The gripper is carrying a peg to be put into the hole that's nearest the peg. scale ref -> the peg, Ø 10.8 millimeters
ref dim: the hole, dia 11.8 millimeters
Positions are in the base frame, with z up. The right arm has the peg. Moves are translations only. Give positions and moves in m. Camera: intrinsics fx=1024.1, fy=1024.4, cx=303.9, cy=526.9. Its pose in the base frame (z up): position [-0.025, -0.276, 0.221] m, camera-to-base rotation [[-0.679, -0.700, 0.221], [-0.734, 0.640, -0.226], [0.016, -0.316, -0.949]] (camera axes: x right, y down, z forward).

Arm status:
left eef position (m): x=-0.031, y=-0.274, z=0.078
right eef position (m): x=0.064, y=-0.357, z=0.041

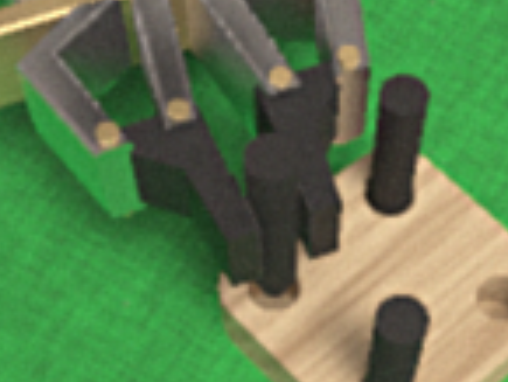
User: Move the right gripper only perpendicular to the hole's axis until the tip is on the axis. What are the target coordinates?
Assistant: x=0.064, y=-0.357, z=0.041
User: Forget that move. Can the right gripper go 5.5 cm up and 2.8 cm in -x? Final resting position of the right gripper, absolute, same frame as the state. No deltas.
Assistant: x=0.036, y=-0.357, z=0.096
